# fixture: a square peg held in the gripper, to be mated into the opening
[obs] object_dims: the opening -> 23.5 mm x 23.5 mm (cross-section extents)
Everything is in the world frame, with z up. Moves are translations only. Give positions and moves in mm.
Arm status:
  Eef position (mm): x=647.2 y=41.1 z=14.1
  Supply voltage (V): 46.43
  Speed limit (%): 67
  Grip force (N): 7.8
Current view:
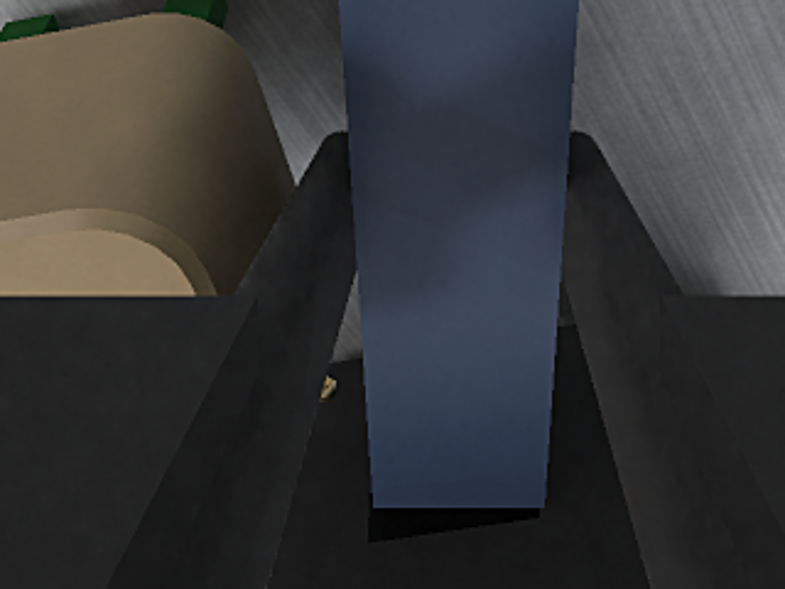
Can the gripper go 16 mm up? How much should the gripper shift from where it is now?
x=0.0 y=0.0 z=16.0
